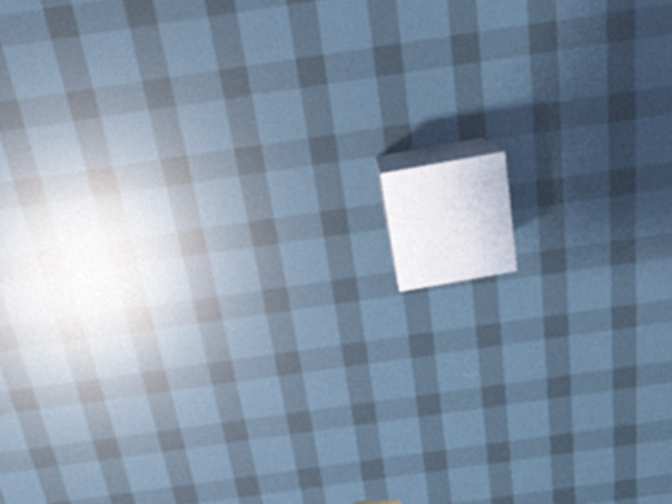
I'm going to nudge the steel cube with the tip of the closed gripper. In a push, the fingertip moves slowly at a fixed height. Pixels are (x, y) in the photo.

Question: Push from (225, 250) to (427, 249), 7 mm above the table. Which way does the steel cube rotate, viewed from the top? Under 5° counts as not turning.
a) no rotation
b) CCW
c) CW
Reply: b
